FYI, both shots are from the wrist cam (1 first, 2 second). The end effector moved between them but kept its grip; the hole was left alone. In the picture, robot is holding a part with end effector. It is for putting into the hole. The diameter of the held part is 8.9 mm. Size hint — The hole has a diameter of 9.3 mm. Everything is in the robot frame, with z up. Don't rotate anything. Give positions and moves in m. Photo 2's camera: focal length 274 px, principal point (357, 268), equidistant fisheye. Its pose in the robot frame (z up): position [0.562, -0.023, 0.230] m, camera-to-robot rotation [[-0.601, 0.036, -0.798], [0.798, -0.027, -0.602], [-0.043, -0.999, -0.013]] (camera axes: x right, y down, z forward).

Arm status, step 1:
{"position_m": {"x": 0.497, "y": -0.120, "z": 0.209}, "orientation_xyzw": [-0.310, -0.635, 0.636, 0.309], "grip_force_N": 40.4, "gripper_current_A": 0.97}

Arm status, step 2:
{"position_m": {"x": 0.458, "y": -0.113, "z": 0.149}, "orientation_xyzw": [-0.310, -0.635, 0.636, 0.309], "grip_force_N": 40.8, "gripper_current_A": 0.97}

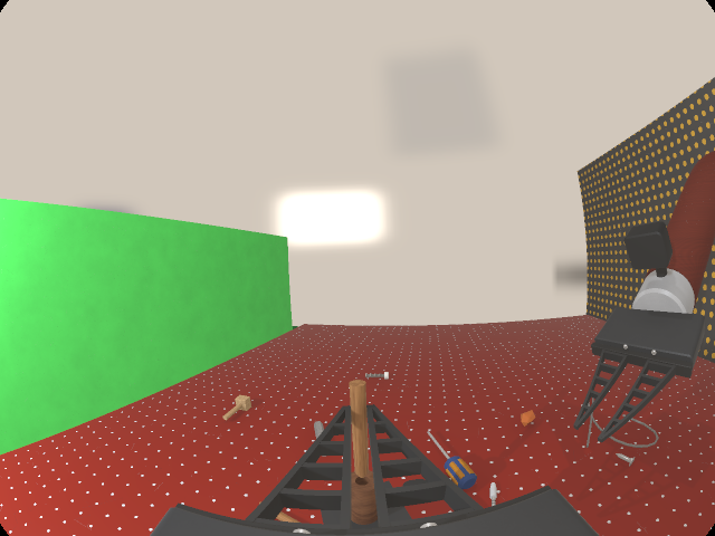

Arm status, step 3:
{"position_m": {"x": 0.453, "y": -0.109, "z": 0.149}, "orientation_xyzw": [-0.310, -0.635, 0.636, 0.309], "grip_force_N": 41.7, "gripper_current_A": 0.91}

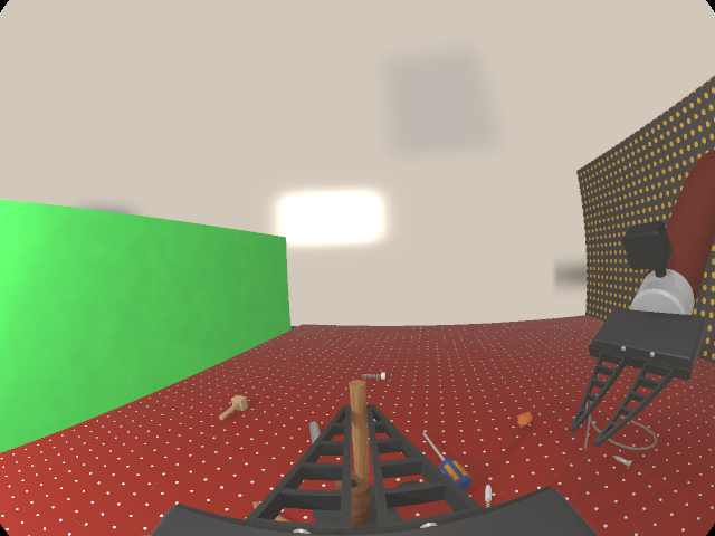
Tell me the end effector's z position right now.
0.149
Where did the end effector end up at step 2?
{"x": 0.458, "y": -0.113, "z": 0.149}
